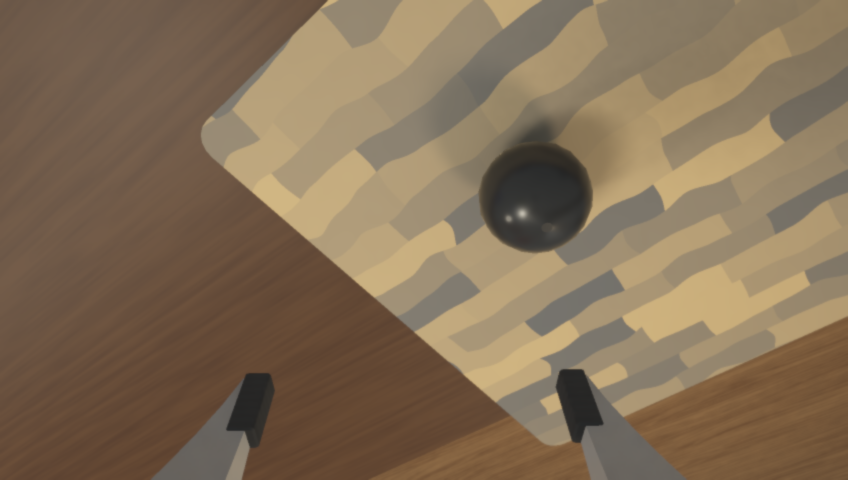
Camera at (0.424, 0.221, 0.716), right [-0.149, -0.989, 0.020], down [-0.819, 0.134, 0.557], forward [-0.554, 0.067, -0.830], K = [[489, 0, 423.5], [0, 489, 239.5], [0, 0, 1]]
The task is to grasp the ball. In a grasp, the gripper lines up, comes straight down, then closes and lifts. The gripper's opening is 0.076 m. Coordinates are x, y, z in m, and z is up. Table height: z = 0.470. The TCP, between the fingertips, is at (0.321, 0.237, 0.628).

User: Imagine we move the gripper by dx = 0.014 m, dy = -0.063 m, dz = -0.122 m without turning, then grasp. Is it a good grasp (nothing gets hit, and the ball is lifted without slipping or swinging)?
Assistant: No

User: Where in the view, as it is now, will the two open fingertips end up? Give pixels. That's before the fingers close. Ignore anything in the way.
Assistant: (463, 127) and (630, 127)

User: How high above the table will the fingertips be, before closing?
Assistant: 0.036 m
